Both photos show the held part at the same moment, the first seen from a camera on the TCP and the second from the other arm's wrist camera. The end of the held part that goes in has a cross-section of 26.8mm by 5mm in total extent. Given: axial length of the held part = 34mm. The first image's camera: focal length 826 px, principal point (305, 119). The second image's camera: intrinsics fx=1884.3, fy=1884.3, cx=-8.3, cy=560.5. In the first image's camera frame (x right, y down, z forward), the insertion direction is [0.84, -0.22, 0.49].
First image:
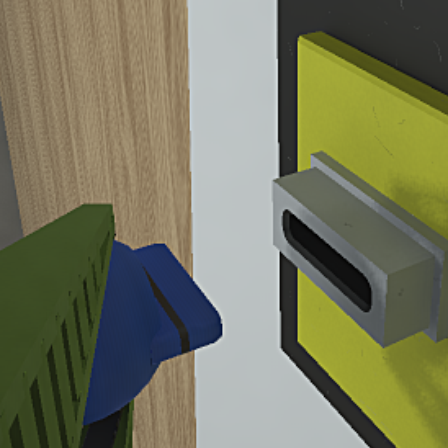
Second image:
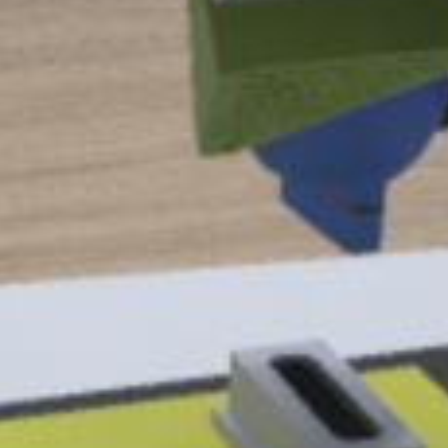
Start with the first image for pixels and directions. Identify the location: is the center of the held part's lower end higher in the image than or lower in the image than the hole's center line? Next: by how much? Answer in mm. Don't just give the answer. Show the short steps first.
Leading end at (190, 287), hole at (323, 258)
Gap along the axis ≈ 24.7 mm
Pushed straight in, it lands at (311, 244)
Its miss has a component of 16.9 px toward the top of the picture
Scale that way ≈ 5.46 px/mm
Offset = 16.9 / 5.46 = 3.1 mm
Answer: 3.1 mm higher
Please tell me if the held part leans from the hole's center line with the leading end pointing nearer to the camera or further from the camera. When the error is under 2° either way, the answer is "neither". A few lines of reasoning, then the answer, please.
Leading end at (190, 287)
10 mm back along its center line: (135, 305)
If it were straight, that would be at (135, 306)
The difference has a component of 0.3 px further from the camera
At about 1.56 px/mm, that's 0.3 / 1.56 = 0.2 mm
Its tail end leans asin(0.2 / 10) = 1° that way, so its leading end points nearer to the camera
Answer: neither
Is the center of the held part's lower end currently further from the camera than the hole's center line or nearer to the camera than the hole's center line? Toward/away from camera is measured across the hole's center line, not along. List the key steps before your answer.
The first image: leading end at (190, 287), hole at (323, 258)
The second image: leading end at (328, 225), hole at (323, 395)
Let g be the gap along the axis, d the offset away from the first image's camera, and s the offset downward in the first image
s ≈ -3.1 mm
In the first image it looks 23.3 mm out along the axis: 0.89 g + 0.46 d + 0.01 s = 23.3
In the second image it looks -1.3 mm across the axis (right is positive): -0.9 d - 0.43 s = -1.3
Solving: g = 24.7 mm, d = 2.9 mm
Answer: further
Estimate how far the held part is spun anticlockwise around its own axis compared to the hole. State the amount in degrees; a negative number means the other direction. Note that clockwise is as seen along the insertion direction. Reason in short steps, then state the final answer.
Across its leading end, its midline runs from (190, 275) to (191, 298)
Matched to the hole, that would run from (190, 276) to (191, 298)
So it's rolled about 1° anticlockwise
Answer: 1
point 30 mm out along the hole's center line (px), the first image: (172, 313)
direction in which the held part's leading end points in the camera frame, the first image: [0.86, -0.20, 0.46]
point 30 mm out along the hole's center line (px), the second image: (339, 200)
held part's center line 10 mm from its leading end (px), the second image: (333, 156)
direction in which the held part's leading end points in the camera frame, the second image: [0.02, 0.87, 0.49]
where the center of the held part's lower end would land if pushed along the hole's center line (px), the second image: (315, 383)
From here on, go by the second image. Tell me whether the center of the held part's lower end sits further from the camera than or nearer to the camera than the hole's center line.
further
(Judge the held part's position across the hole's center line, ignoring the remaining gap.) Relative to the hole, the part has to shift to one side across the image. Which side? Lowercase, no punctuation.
right
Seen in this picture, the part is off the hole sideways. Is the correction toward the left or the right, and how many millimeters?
Toward the right, 1.3 mm
